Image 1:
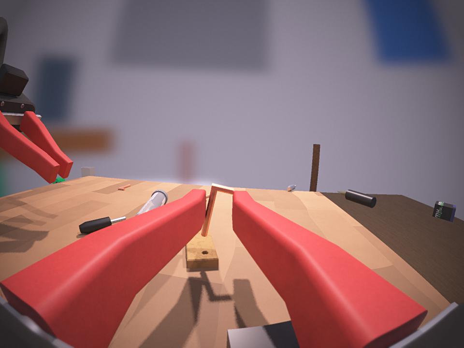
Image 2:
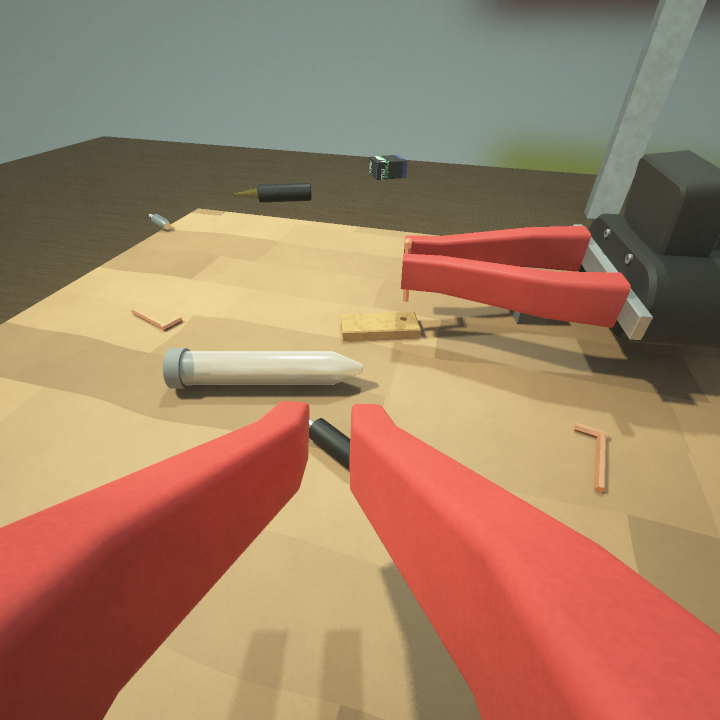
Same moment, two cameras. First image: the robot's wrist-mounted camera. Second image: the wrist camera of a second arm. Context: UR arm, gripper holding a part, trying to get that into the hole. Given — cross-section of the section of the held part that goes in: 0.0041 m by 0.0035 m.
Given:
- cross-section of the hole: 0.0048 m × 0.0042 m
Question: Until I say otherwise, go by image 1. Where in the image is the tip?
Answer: x=203, y=235
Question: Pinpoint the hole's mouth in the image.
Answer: x=205, y=252
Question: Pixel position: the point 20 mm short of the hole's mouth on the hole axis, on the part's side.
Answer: x=204, y=226
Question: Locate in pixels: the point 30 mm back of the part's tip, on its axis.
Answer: x=213, y=192
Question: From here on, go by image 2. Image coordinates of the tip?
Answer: x=405, y=301
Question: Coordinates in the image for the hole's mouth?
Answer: x=403, y=318
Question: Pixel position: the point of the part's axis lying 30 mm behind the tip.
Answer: x=407, y=251
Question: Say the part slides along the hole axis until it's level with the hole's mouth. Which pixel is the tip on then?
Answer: x=403, y=319
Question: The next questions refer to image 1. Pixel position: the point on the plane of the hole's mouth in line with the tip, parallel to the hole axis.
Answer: x=204, y=252
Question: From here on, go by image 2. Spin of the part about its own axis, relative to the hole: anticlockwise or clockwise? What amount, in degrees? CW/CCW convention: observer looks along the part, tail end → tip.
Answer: Can't tell exactly from this view: somewhere between 19 degrees clockwise and 21 degrees anticlockwise. A closer look or another angle would help.
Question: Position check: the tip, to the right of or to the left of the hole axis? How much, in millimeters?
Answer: 0 mm
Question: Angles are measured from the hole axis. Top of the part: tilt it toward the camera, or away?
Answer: Toward
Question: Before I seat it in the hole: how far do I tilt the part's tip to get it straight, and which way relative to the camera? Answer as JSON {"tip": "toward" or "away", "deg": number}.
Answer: {"tip": "away", "deg": 11}
